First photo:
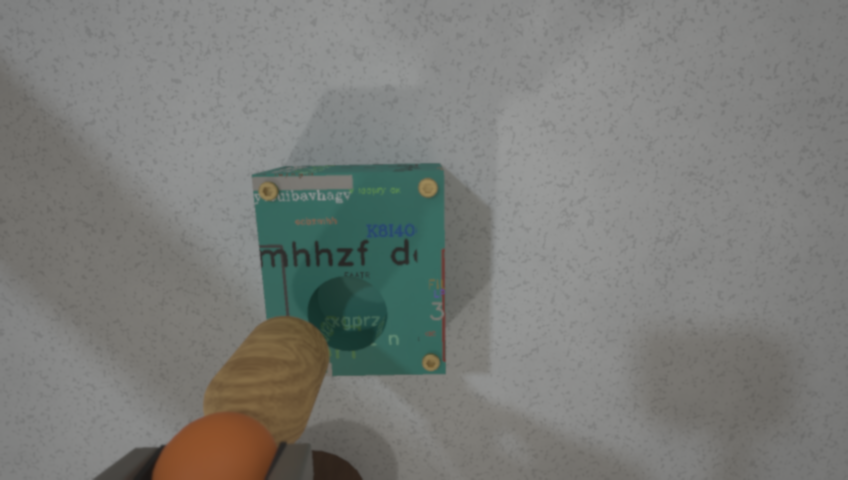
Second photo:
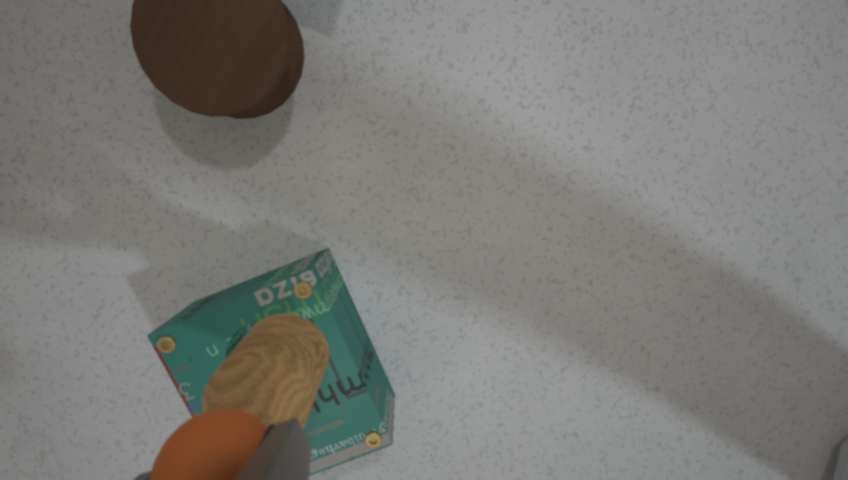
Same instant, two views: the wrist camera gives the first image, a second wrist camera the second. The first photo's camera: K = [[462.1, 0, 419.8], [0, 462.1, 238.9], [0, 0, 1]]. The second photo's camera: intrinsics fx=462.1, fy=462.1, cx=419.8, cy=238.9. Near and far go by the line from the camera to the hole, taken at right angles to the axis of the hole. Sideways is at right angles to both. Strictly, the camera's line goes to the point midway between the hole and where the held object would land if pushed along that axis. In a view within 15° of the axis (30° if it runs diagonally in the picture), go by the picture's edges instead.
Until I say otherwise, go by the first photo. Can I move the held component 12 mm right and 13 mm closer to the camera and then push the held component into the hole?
Yes. It's already straight, so go ahead.
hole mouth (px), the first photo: (347, 314)
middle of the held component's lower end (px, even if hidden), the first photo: (287, 354)
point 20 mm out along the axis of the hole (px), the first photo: (337, 339)
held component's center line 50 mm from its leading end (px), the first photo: (225, 463)
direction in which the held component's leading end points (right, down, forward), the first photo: [-0.02, -0.21, 0.98]
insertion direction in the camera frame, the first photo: [0.00, -0.23, 0.97]
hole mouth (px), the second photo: (265, 358)
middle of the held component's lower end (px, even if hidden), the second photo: (286, 352)
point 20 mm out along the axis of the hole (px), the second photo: (246, 386)
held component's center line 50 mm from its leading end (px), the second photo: (224, 459)
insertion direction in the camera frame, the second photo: [-0.03, -0.19, 0.98]
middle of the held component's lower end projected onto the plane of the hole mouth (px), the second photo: (300, 329)
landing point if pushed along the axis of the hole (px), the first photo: (302, 329)
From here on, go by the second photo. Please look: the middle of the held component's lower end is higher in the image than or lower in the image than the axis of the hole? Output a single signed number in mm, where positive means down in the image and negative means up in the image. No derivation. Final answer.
-11
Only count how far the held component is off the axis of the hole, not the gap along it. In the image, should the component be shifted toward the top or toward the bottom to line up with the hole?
Toward the bottom
